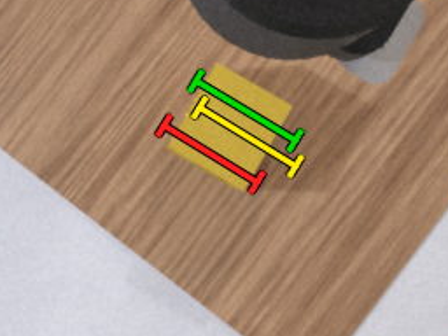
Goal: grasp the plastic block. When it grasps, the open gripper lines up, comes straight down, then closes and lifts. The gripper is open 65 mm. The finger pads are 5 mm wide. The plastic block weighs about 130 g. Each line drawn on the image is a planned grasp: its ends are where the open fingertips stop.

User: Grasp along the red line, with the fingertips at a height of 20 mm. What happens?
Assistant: It's held firmly, and lifts cleanly.
